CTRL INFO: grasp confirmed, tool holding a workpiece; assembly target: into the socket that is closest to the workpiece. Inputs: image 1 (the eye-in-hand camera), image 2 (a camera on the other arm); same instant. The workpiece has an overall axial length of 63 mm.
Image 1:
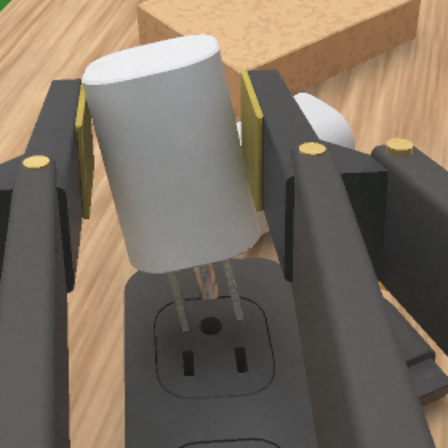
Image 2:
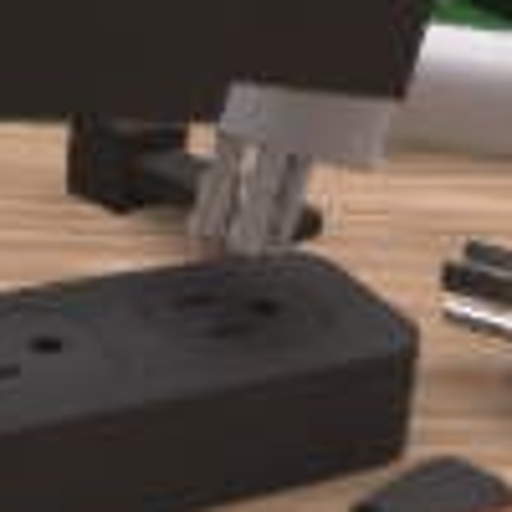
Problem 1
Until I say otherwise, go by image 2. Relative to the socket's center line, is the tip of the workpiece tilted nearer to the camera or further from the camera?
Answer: Nearer
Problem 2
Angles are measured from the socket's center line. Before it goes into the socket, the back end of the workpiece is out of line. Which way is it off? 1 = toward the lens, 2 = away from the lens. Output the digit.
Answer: 2
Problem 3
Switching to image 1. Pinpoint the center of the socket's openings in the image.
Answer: (212, 344)
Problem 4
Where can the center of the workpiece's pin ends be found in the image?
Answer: (211, 308)
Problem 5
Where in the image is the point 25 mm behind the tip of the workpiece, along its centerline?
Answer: (188, 214)
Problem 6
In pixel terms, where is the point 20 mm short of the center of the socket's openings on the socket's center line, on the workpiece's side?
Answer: (210, 287)
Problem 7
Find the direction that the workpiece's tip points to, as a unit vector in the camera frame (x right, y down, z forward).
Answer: [0.23, 0.94, 0.23]
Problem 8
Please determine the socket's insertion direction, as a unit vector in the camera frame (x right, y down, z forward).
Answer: [0.07, 0.83, 0.55]
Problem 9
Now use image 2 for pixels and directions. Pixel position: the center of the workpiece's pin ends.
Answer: (245, 251)
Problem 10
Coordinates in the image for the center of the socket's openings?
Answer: (235, 312)
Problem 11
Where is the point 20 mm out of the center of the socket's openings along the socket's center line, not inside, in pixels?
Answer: (245, 207)
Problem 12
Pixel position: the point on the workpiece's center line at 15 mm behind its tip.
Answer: (269, 168)
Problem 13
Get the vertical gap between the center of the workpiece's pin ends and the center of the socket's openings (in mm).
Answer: 11.7 mm
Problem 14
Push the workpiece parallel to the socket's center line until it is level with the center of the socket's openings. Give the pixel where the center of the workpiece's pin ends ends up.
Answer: (239, 311)
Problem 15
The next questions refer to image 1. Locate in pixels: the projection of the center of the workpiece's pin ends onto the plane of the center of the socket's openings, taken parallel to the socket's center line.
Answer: (212, 341)
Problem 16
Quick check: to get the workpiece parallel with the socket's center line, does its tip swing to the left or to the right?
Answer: Left
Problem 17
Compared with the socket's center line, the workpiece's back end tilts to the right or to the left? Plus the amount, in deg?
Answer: Left, 11°
